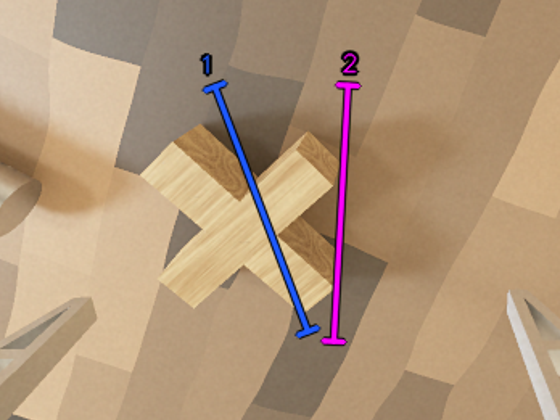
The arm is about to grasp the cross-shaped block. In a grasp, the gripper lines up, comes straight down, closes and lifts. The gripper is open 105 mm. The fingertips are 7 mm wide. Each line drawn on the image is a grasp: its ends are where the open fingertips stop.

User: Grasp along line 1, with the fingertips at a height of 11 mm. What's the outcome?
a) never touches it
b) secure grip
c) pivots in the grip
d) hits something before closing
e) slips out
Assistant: b
